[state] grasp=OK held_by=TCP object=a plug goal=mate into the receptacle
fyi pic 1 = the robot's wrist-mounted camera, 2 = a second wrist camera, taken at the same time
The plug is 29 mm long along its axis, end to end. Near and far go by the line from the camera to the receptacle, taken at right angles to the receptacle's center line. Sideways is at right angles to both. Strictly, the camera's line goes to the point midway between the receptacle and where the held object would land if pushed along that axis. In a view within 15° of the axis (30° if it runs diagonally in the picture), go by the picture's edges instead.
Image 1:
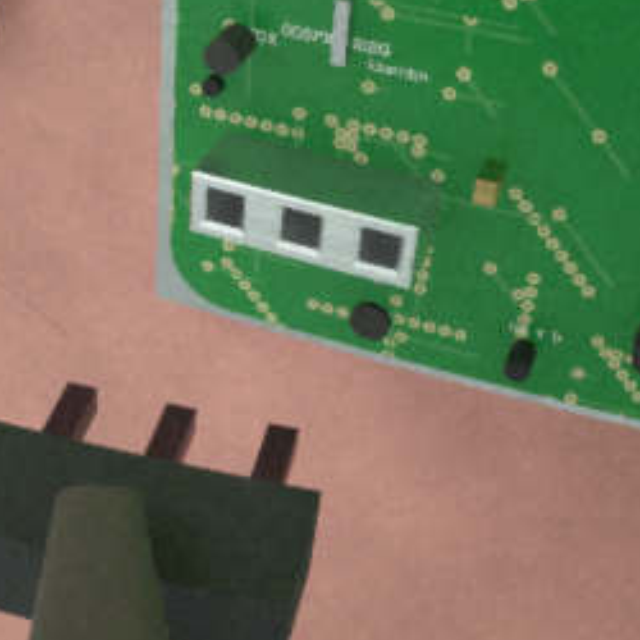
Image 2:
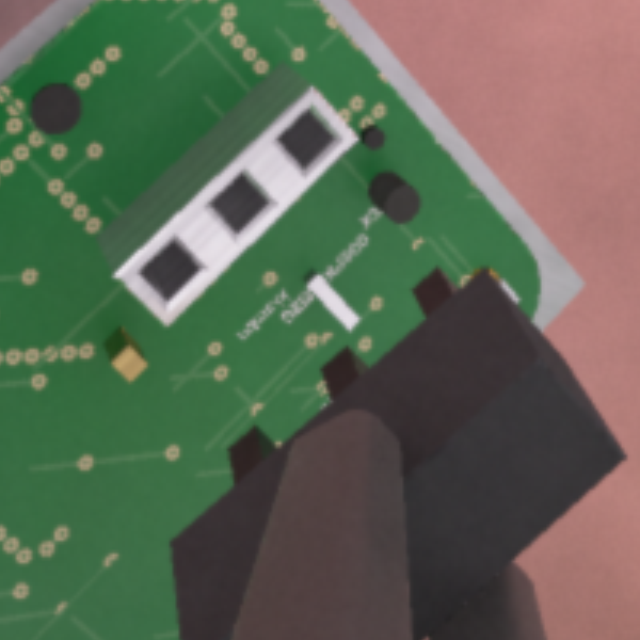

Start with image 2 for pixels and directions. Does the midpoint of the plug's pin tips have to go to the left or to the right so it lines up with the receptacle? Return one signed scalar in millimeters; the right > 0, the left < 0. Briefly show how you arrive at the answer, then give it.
Leading end at (344, 367), receptacle at (241, 206)
Gap along the axis ≈ 43.4 mm
Pushed straight in, it lands at (233, 219)
Its miss has a component of 8.4 px to the left
Scale that way ≈ 7.48 px/mm
Offset = 8.4 / 7.48 = 1.1 mm
So: 1.1
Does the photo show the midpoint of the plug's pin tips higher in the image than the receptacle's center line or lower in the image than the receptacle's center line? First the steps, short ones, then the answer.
Leading end at (344, 367), receptacle at (241, 206)
Gap along the axis ≈ 43.4 mm
Pushed straight in, it lands at (233, 219)
Its miss has a component of 12.5 px toward the bottom of the picture
Scale that way ≈ 7.42 px/mm
Offset = 12.5 / 7.42 = 1.7 mm
So: lower
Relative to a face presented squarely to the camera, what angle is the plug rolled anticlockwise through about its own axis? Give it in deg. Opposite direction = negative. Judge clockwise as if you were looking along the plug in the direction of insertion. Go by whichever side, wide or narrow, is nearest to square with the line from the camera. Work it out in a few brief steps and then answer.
Across its leading end, its midline runs from (238, 460) to (448, 277)
Square to the camera, that would run from (215, 423) to (469, 314)
So it's rolled about 21° anticlockwise
So: 21
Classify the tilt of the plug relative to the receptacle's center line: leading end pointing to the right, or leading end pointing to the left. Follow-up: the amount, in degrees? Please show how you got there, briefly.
Leading end at (344, 367)
20 mm back along its center line: (389, 494)
If it were straight, that would be at (421, 469)
The difference has a component of 31.9 px to the left
At about 10.84 px/mm, that's 31.9 / 10.84 = 2.9 mm
Its back end leans asin(2.9 / 20) = 8° that way, so its leading end points to the right
So: 8 deg right
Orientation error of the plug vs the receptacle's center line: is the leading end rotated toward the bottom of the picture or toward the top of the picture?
up
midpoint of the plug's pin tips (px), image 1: (181, 416)
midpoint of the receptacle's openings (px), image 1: (298, 231)
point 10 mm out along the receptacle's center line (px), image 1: (273, 267)
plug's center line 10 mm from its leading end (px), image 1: (156, 476)
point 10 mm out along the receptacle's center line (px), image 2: (262, 233)
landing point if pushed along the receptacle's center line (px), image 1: (311, 231)
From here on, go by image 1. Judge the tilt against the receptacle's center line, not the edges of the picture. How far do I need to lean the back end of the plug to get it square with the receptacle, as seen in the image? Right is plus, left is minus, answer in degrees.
-9°
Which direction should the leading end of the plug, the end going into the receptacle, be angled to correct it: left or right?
right
